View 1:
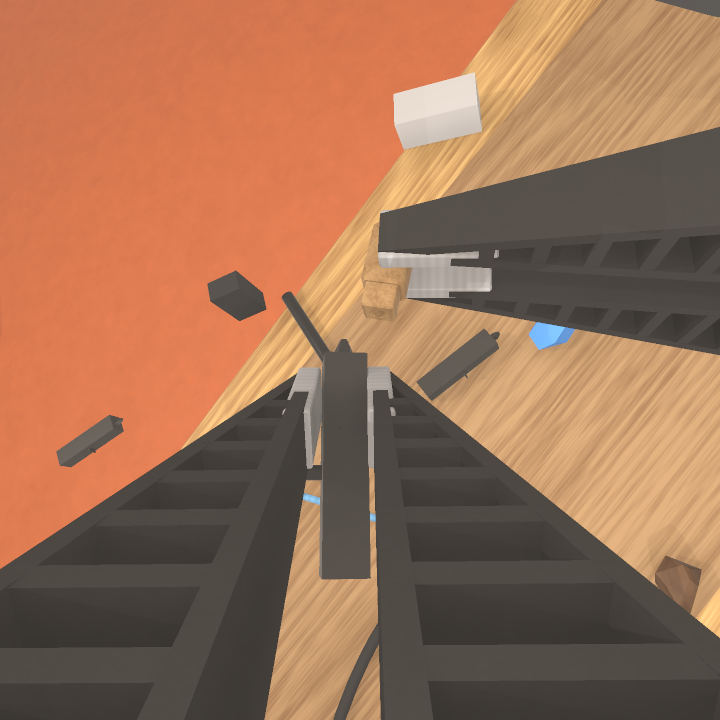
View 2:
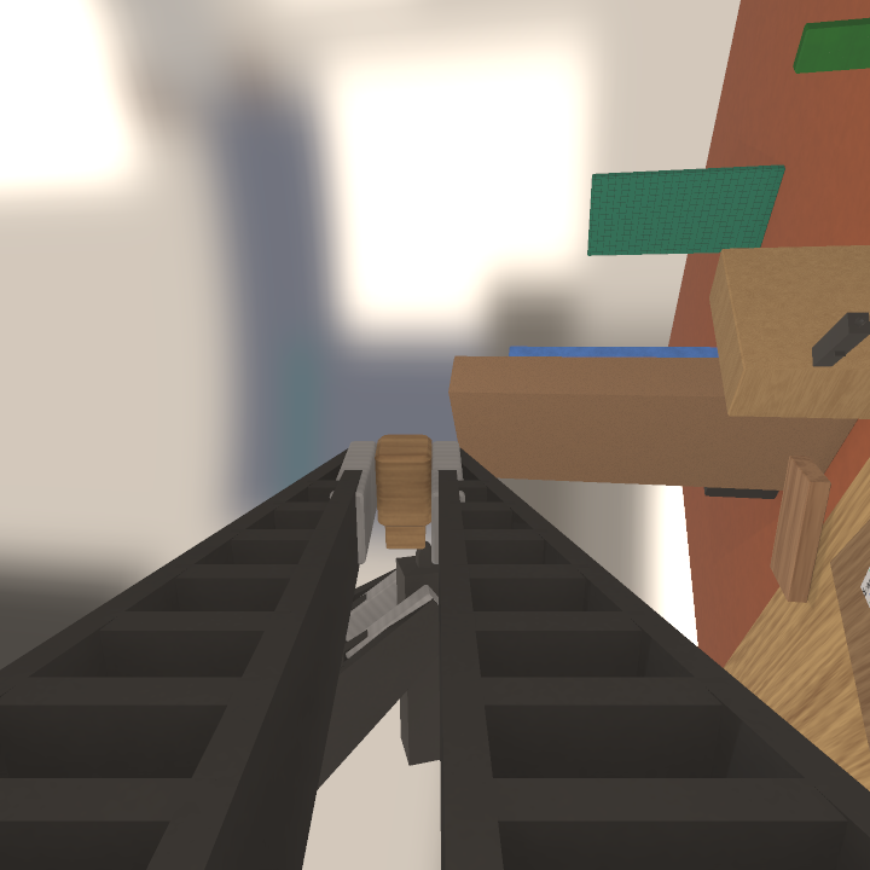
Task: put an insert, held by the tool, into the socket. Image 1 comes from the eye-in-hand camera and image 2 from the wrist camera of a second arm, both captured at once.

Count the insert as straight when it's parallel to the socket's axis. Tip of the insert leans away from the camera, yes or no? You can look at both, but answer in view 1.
Yes
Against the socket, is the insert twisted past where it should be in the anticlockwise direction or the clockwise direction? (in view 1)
clockwise
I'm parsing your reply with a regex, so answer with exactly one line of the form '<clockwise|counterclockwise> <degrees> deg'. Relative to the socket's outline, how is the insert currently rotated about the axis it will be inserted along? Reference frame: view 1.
clockwise 15 deg
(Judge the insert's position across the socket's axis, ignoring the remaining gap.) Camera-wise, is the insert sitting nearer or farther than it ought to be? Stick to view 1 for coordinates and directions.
farther
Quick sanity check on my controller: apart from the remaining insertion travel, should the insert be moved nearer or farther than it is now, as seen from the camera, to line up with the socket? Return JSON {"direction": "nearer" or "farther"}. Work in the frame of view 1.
{"direction": "nearer"}
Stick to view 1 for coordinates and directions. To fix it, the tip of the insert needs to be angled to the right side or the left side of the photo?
It needs to be angled to the right side.
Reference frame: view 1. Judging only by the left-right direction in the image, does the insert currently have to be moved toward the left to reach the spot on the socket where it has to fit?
No
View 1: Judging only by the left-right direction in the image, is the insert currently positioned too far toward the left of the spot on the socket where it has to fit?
Yes
